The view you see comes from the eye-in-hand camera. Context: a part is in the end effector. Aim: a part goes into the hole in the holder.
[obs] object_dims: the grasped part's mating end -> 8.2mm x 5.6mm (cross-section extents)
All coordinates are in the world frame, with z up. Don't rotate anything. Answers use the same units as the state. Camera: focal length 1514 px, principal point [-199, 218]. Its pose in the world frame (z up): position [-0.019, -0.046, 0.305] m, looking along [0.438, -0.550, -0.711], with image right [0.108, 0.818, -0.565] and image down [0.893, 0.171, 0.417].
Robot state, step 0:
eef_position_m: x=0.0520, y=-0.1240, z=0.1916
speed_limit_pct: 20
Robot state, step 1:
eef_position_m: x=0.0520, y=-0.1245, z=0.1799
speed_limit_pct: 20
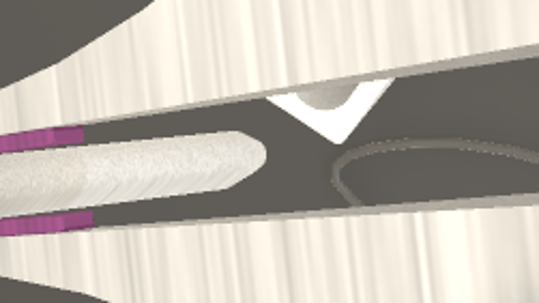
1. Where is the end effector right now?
x=0.0520, y=-0.1245, z=0.1799
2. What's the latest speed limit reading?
20%
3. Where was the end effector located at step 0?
x=0.0520, y=-0.1240, z=0.1916
